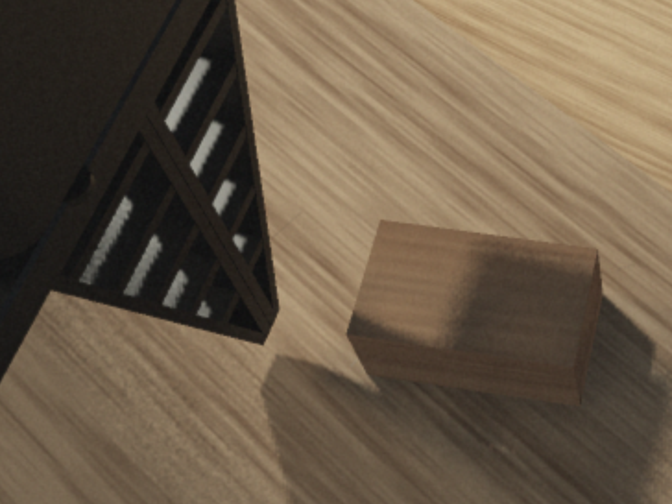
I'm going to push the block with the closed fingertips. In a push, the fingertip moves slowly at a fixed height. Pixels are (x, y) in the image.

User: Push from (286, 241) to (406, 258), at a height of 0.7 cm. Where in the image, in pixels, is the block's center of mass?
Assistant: (480, 312)

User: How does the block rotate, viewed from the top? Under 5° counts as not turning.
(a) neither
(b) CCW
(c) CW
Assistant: c
